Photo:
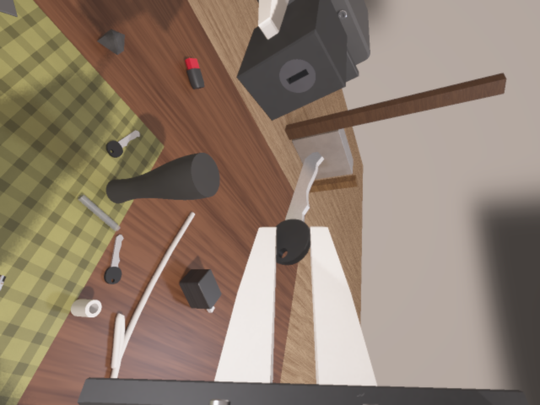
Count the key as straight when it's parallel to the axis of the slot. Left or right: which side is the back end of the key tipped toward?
Left
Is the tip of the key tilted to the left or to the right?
The tip is tilted to the right.
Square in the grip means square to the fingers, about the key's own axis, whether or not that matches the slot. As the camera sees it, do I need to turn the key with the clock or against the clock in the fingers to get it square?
with
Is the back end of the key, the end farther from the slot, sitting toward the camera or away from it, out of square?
Away from it
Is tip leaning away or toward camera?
toward
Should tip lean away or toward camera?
away
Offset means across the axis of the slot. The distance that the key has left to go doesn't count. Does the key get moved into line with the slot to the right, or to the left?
left
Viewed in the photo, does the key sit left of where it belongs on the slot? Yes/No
No
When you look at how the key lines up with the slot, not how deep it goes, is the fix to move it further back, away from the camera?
No
